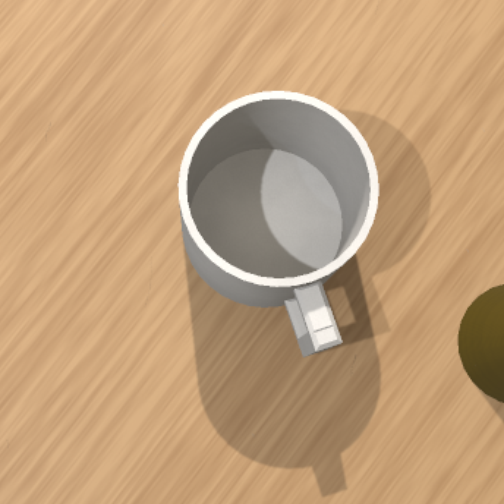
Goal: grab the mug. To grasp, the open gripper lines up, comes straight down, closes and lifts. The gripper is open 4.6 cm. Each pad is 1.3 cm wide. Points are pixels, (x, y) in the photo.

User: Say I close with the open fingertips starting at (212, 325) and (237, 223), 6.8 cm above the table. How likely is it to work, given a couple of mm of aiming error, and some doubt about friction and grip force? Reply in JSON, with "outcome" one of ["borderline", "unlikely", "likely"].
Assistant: {"outcome": "likely"}
